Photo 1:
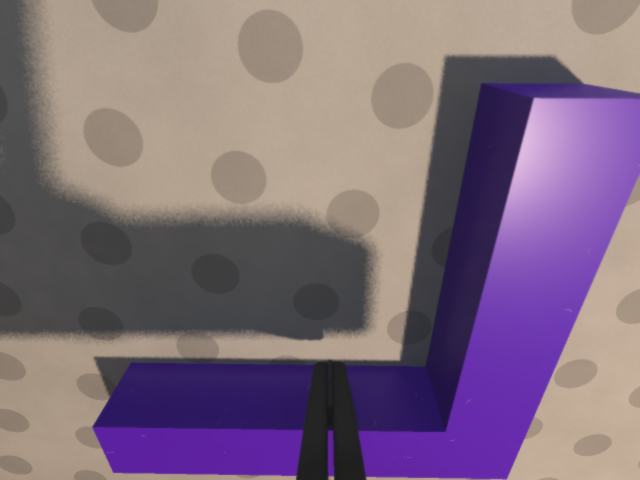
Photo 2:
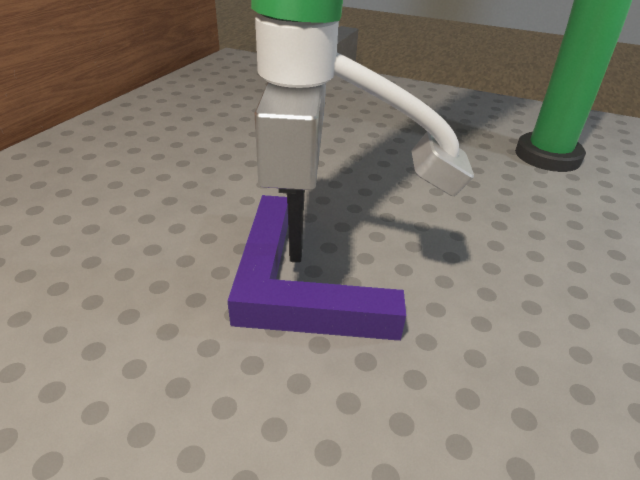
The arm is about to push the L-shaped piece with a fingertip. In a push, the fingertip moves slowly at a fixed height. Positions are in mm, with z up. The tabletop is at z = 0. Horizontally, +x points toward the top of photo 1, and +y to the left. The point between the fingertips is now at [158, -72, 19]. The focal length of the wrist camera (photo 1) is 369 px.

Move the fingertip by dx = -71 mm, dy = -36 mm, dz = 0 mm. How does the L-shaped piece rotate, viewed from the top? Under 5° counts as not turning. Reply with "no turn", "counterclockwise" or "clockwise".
counterclockwise
